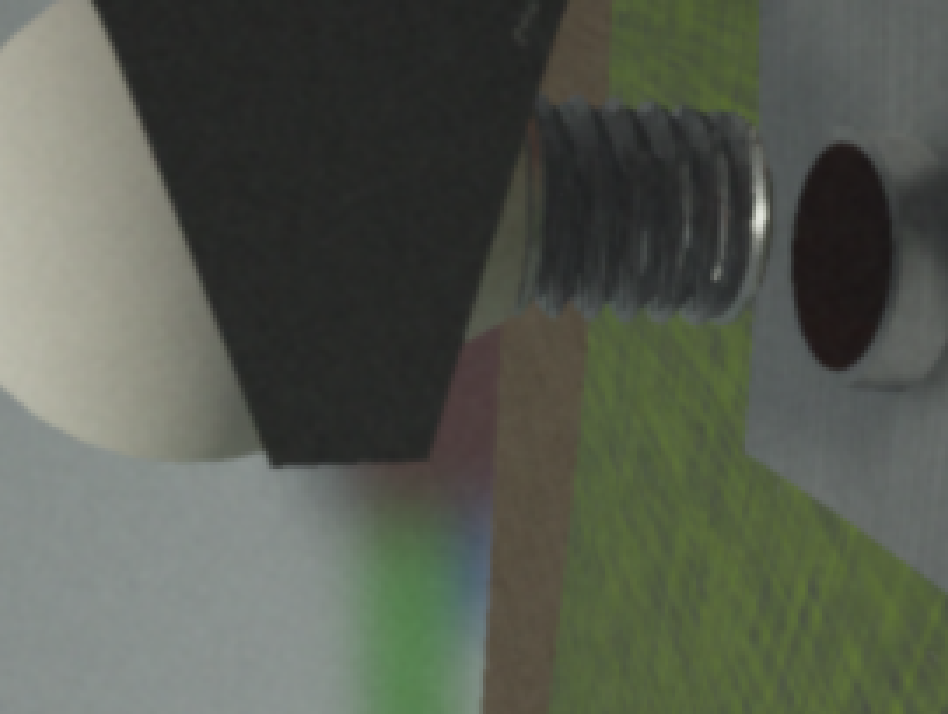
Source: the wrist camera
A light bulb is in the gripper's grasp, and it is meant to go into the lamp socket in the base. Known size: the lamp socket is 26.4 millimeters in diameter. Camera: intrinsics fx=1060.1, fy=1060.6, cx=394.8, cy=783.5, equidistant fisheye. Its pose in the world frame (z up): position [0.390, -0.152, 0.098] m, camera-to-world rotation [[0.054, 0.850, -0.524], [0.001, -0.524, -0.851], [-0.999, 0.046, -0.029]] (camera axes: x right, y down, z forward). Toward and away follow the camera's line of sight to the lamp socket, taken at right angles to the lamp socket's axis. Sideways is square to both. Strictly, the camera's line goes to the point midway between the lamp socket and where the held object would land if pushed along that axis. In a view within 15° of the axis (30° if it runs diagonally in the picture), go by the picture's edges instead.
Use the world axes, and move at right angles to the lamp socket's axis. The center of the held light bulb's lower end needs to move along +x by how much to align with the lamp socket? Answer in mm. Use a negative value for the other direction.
7
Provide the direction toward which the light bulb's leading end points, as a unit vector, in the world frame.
[0.00, -0.02, -1.00]
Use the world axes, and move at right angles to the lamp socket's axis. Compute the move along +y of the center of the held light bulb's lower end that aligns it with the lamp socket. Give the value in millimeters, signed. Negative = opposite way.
0
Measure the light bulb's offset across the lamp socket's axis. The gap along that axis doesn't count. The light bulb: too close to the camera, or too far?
Too far
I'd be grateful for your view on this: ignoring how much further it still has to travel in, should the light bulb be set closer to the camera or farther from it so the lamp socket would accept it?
closer
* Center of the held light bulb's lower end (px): [732, 219]
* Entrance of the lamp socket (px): [836, 255]
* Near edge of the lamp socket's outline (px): [892, 264]
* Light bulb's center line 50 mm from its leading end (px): [280, 205]
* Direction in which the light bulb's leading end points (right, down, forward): [1.00, -0.04, 0.05]
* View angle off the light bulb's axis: 69°
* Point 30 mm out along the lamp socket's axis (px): [573, 236]
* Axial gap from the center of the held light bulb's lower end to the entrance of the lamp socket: 10 mm
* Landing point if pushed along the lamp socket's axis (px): [814, 227]
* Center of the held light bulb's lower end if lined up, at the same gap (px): [752, 247]
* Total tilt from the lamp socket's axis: 1°
